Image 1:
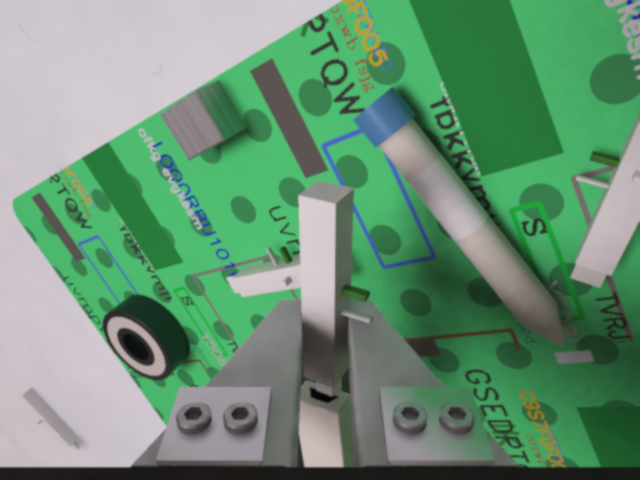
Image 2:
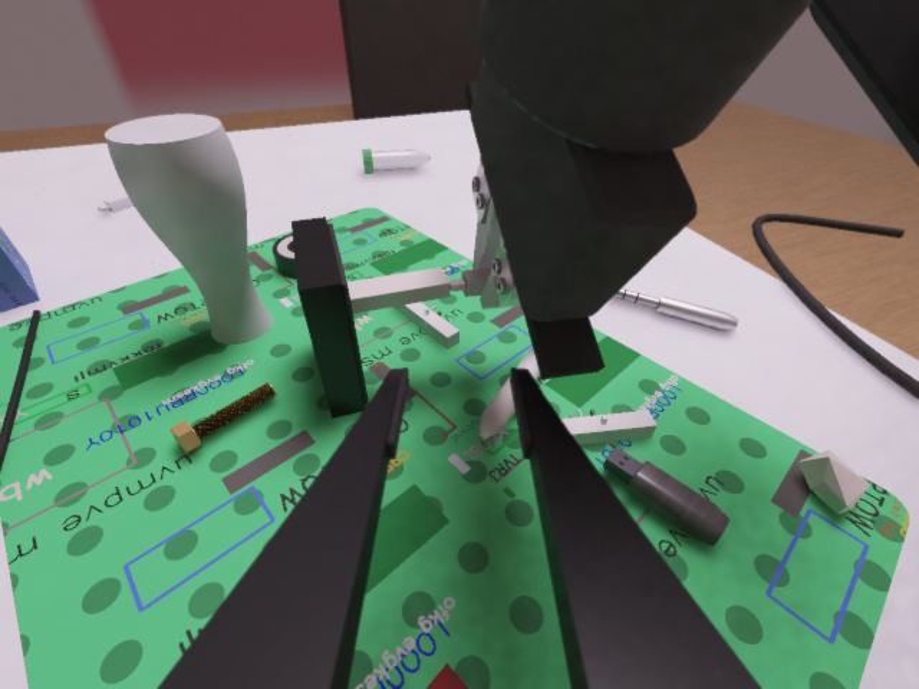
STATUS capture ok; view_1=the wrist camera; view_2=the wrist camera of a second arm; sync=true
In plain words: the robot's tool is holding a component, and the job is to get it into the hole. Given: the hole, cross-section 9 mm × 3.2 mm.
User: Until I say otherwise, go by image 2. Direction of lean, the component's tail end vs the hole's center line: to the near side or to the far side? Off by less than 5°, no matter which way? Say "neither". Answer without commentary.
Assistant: neither
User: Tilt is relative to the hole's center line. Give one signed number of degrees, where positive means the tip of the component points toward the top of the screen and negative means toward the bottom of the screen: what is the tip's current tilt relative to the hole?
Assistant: 5
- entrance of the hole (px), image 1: (321, 396)
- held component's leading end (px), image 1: (326, 390)
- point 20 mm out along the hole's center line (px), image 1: (314, 337)
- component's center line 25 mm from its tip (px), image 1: (326, 313)
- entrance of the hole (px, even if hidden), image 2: (446, 281)
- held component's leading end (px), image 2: (449, 284)
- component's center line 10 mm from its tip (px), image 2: (471, 283)
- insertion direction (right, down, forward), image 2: [-0.95, 0.19, -0.24]
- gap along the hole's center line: 1.3 mm
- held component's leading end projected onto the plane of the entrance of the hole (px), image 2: (446, 285)
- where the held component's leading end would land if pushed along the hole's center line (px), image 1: (326, 393)
